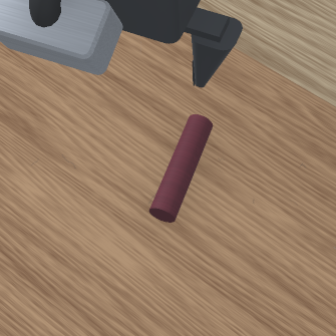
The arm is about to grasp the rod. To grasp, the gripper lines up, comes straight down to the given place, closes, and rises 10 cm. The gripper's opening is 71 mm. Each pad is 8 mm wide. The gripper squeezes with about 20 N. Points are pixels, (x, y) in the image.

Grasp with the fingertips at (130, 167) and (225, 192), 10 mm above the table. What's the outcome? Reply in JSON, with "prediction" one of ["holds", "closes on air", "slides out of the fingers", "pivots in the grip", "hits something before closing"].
{"prediction": "holds"}
